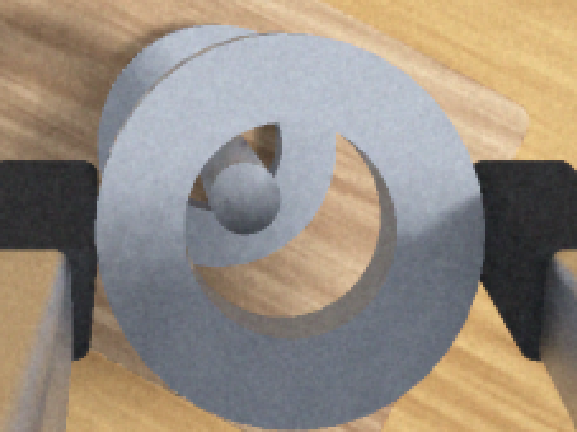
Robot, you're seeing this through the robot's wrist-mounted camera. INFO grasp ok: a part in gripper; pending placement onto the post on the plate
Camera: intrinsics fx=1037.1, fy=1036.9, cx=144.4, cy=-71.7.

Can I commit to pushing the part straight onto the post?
Yes. It's lined up and straight, so push it straight on.
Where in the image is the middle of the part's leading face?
(280, 214)
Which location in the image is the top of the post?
(245, 198)
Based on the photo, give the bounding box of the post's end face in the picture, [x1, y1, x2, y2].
[209, 162, 280, 234]
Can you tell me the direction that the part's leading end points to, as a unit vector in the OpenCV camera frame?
[0.00, 0.08, 1.00]
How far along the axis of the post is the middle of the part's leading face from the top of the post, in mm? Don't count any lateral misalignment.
Hard to tell when looking along the axis: roughly 0 to 11 mm. A look from the side would help.
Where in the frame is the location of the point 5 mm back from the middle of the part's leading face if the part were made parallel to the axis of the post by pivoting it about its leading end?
(289, 227)
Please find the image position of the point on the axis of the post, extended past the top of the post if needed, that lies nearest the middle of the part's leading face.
(254, 216)
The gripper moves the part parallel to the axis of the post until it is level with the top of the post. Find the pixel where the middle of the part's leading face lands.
(268, 196)
